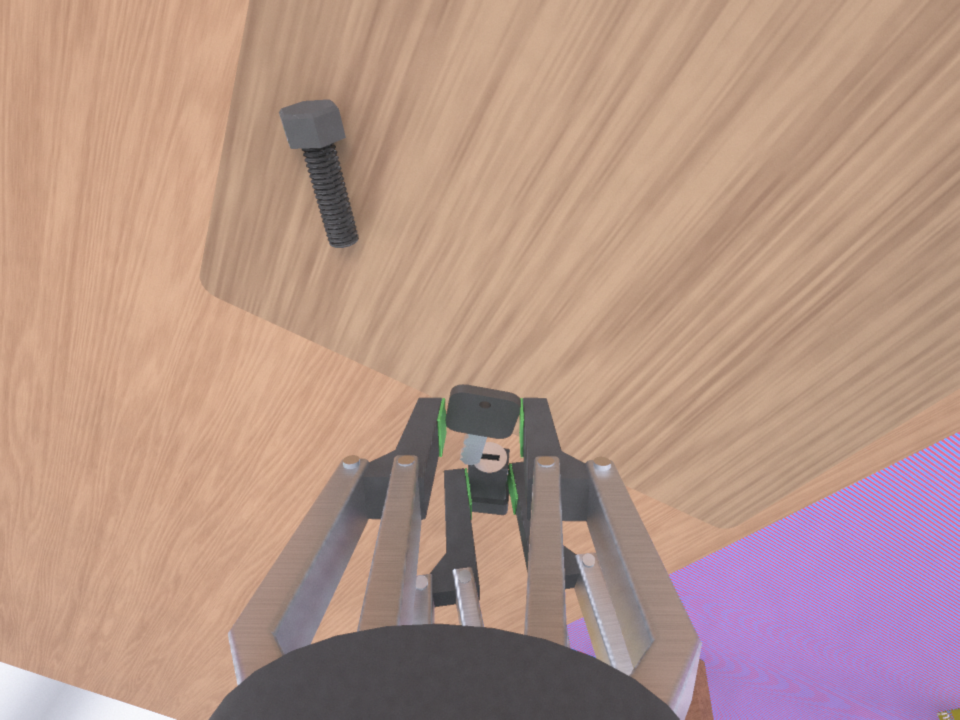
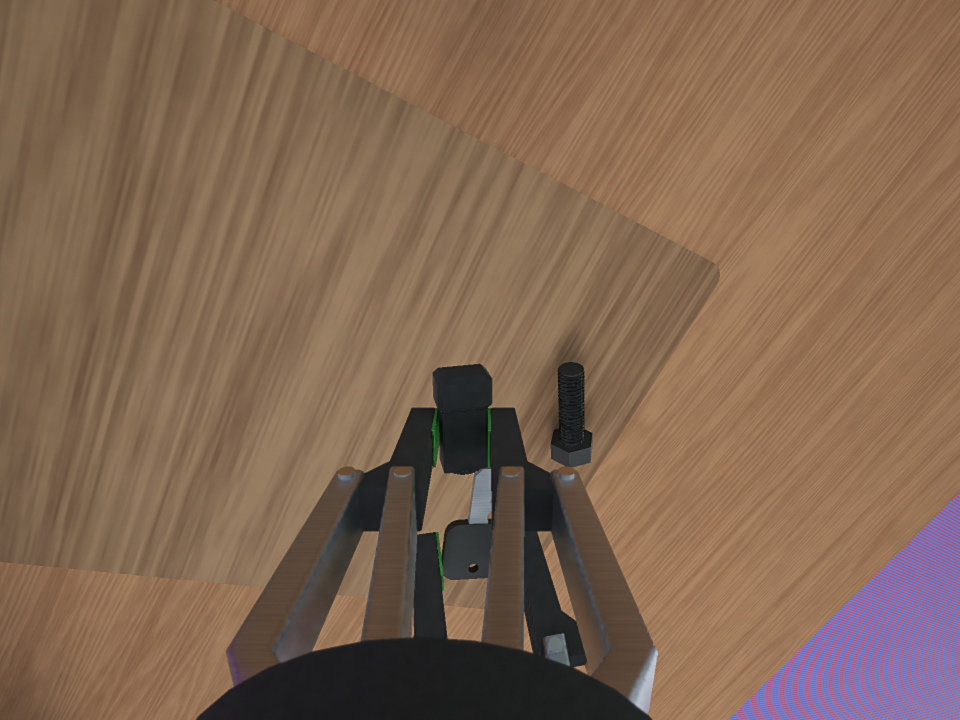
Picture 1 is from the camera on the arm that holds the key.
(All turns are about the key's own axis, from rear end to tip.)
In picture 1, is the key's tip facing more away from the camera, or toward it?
Away

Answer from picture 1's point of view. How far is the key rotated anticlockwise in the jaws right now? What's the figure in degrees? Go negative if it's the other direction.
-4.5
